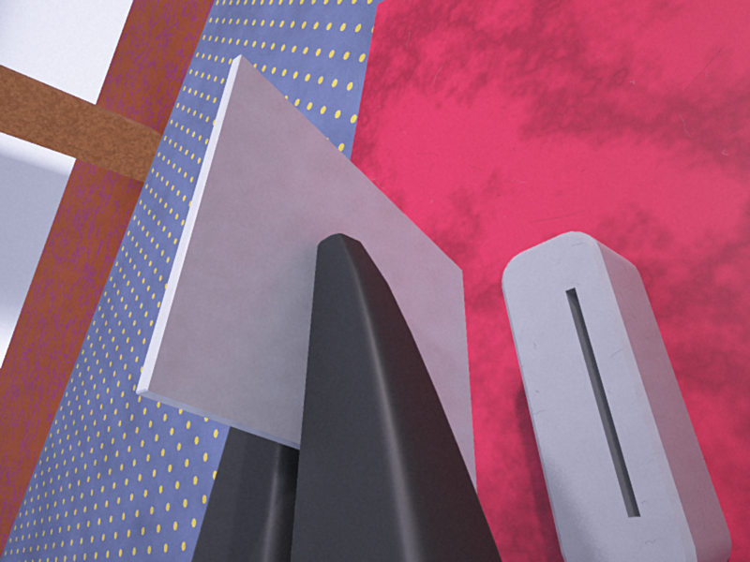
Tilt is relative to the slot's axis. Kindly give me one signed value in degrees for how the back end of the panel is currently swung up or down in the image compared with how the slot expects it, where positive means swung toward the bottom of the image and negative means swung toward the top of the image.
-14.1°
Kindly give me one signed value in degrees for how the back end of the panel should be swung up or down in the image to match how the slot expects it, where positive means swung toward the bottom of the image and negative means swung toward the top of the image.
+14.1°
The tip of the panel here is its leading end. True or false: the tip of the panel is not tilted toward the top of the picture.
True
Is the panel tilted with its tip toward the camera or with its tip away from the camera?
It's tilted 4.8° with its tip away from the camera.
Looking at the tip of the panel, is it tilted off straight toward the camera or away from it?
Away
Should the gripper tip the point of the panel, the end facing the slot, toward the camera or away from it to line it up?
Toward the camera
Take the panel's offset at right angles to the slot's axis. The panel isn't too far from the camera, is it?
Yes, it is.
